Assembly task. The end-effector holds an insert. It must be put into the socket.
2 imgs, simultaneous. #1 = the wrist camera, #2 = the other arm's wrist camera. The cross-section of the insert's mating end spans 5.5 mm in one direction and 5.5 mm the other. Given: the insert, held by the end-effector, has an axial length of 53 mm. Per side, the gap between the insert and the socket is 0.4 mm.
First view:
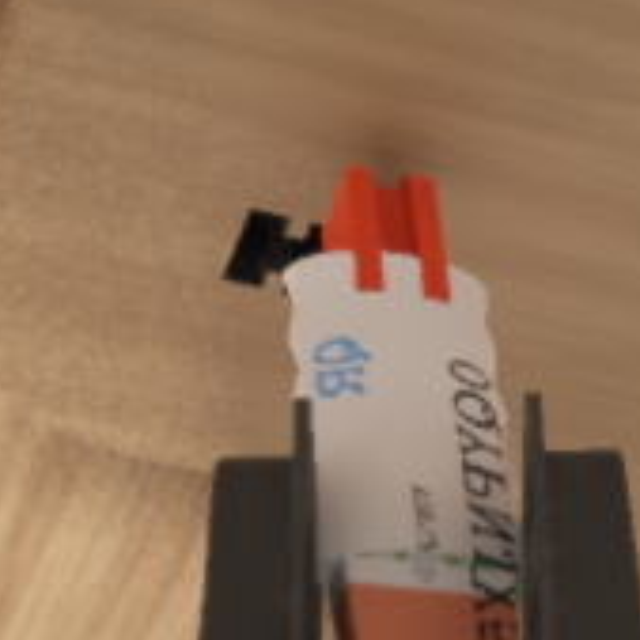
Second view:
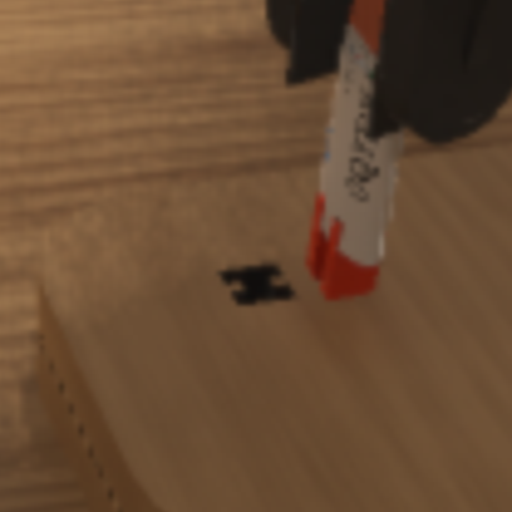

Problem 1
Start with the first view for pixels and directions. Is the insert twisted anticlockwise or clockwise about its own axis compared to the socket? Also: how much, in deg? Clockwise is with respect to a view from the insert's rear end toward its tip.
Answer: 2° anticlockwise

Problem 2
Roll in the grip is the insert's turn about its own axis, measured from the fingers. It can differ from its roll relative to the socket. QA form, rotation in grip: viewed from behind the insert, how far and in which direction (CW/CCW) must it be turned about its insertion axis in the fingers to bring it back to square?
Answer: 18° CCW

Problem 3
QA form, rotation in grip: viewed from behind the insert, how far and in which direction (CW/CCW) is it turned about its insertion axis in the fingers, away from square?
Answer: 18° CW

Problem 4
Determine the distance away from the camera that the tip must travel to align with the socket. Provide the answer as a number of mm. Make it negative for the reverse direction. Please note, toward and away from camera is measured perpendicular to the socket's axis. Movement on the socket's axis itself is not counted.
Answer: 6

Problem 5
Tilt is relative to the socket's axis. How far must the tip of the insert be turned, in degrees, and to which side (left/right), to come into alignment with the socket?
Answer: 5 degrees, right

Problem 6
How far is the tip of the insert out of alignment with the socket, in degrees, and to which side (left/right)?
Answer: 5 degrees, left

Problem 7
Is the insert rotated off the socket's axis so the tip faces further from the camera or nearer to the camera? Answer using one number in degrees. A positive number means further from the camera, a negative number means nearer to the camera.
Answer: -1

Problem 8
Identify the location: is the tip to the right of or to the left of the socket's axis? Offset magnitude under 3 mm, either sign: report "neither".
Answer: right

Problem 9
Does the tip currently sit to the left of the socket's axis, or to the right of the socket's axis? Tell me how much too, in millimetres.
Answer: 5 mm right
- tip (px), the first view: [376, 197]
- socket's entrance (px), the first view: [286, 256]
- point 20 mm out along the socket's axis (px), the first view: [273, 510]
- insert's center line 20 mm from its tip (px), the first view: [407, 459]
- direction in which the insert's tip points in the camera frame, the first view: [-0.10, -0.65, 0.75]
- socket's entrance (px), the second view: [257, 284]
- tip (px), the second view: [339, 283]
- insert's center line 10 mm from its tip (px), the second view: [352, 207]
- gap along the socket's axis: 1 mm
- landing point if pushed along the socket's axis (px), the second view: [337, 293]
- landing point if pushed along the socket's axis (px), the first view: [376, 184]

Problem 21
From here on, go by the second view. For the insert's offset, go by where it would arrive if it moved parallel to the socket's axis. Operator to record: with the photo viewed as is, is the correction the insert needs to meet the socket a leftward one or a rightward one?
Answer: Leftward

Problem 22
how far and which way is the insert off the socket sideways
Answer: 8 mm right

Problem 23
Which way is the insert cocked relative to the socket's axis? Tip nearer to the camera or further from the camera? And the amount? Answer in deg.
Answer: 5° further
